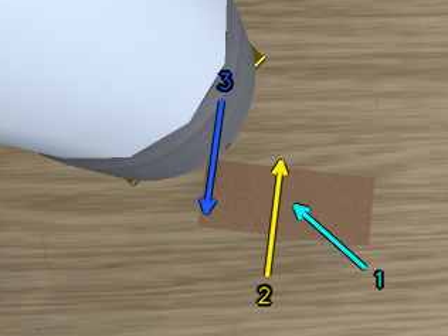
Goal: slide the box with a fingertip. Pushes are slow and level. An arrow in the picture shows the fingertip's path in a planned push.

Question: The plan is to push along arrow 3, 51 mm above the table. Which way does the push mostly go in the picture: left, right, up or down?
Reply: down

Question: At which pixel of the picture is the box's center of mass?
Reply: (289, 204)

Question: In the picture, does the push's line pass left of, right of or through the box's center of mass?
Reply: Left of it

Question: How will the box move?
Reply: It slides, and turns counterclockwise by about 30° (seen from above).
